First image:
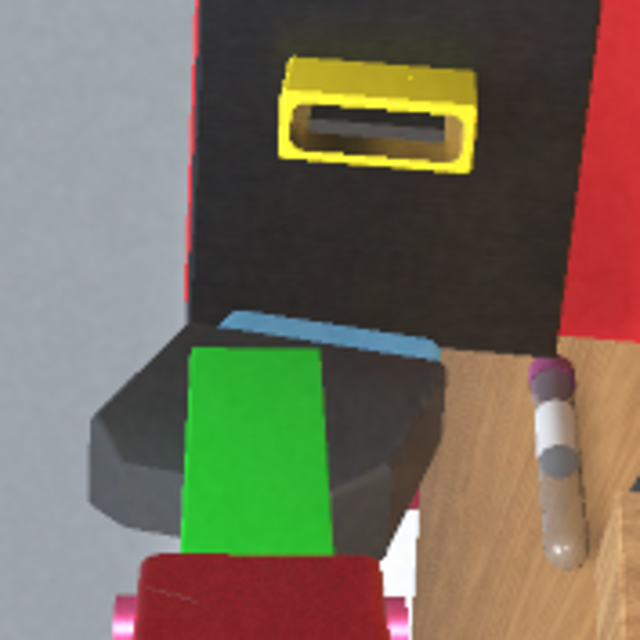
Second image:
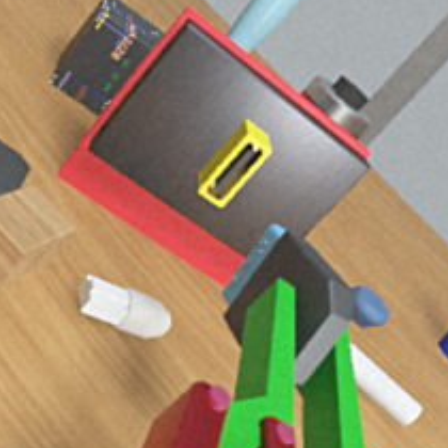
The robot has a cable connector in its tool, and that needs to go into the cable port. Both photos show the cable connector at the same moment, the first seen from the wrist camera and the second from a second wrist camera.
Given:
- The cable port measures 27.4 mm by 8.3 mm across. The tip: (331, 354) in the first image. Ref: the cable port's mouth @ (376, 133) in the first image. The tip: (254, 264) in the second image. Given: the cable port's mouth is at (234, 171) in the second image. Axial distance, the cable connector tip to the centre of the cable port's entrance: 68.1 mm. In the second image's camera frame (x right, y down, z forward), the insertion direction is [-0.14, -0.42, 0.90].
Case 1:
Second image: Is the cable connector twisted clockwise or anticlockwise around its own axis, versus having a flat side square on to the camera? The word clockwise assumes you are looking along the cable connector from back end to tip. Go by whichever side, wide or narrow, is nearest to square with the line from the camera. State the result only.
Anticlockwise
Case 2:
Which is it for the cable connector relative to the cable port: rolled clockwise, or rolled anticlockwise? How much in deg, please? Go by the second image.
1.7 deg anticlockwise
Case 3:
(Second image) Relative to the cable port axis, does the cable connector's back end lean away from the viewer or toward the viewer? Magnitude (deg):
1.4 deg toward
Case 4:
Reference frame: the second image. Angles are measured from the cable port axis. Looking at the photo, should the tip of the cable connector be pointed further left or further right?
It should be pointed further right.
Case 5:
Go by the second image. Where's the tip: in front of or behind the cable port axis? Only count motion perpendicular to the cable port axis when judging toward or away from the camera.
In front
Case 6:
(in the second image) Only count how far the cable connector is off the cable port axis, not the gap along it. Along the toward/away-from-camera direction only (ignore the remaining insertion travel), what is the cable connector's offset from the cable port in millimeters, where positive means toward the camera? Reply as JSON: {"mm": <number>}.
{"mm": 2.0}
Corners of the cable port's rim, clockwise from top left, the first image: (291, 101), (466, 115), (461, 164), (288, 149)
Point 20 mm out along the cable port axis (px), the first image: (371, 187)
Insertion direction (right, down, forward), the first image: [0.10, -0.37, 0.93]
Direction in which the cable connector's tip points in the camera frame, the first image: [0.29, -0.19, 0.94]
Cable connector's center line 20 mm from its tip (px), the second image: (279, 299)
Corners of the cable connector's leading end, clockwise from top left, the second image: (271, 222), (291, 233), (238, 304), (218, 295)
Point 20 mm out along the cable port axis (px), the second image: (237, 196)
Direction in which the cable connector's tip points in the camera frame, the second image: [-0.38, -0.35, 0.85]
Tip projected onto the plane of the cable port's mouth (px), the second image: (240, 166)
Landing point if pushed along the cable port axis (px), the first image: (357, 130)
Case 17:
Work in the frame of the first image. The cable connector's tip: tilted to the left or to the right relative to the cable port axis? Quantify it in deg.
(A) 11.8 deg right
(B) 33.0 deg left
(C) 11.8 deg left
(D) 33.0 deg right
A
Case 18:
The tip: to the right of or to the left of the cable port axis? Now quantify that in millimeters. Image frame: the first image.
3.0 mm left
